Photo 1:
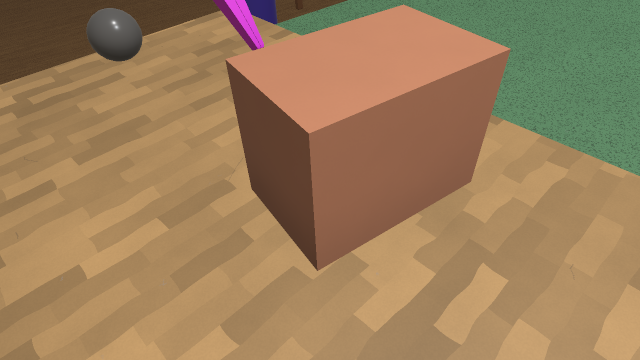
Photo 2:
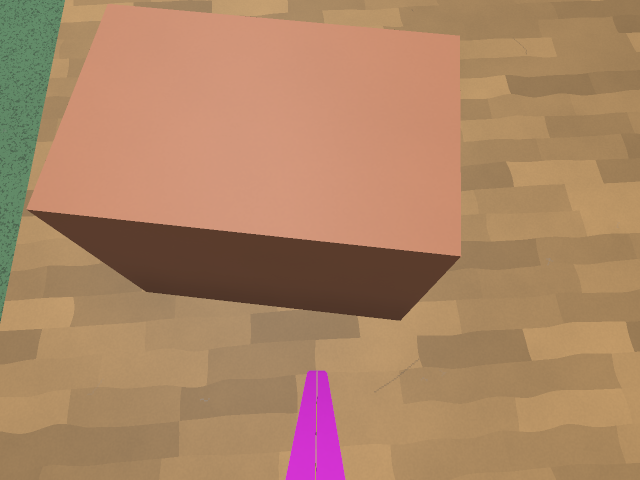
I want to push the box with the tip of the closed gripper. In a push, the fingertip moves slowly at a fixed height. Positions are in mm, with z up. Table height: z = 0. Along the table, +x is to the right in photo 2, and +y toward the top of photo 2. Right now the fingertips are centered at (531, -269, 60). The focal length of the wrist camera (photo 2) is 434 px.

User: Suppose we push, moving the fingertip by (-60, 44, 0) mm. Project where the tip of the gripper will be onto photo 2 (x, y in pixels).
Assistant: (93, 205)

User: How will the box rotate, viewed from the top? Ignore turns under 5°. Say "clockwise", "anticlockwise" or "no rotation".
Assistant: clockwise
